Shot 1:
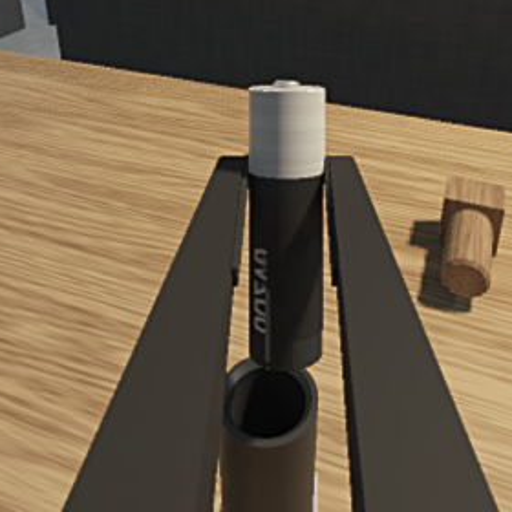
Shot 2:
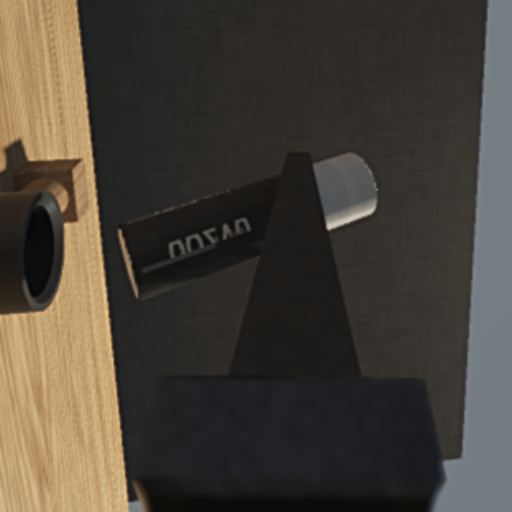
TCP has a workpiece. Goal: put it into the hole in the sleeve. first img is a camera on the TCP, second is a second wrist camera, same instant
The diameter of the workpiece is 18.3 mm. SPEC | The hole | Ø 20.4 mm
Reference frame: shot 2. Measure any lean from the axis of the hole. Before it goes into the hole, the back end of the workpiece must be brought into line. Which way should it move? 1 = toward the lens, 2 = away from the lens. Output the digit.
1
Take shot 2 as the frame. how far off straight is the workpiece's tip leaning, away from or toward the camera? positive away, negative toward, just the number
-15.2°
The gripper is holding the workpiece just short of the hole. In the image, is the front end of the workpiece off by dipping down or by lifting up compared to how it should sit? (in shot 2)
down
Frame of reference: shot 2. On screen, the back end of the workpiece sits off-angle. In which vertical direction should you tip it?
Down
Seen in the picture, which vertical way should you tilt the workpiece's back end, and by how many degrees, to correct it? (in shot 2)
Down, 15.2°
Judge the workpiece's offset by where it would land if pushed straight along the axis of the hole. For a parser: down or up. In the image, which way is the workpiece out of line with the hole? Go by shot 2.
down
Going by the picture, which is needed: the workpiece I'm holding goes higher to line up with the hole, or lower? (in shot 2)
higher
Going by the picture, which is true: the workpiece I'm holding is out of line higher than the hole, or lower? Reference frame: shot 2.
lower
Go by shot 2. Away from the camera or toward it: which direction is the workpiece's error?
Away from the camera.
